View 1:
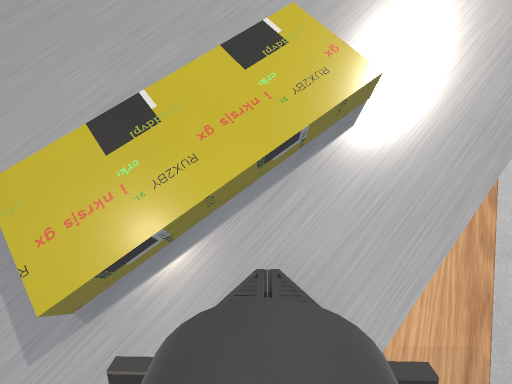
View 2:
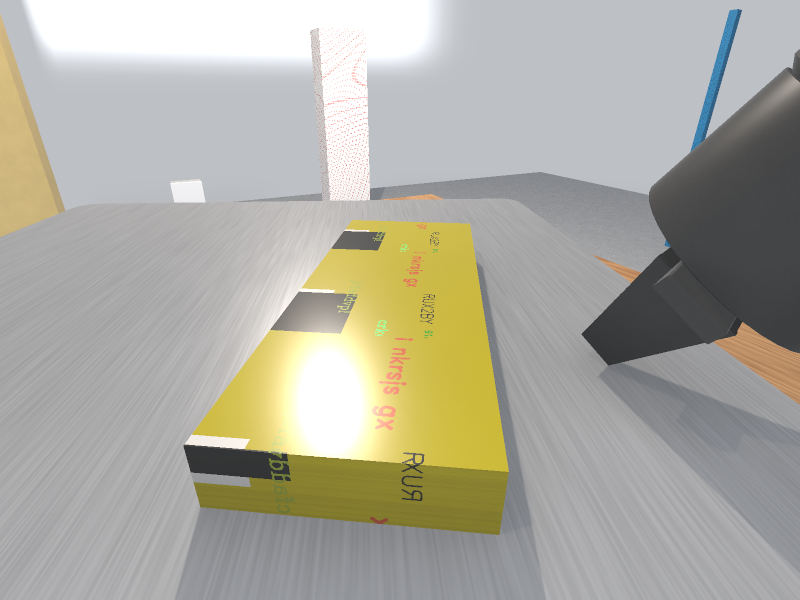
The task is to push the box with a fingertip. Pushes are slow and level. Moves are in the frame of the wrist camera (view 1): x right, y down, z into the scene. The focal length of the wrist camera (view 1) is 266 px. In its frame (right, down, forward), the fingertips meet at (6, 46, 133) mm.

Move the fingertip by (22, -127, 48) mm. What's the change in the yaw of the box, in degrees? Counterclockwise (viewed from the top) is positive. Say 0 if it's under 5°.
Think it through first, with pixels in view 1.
The push goes from (267, 283) to (297, 73).
In view 1, it goes mostly up.
The center of mass is at (198, 135). Projected to the push's height, it's at (200, 139).
The push's line passes right of the center of mass.
Pushing up, right of the center of mass, turns it counterclockwise.
Answer: 21
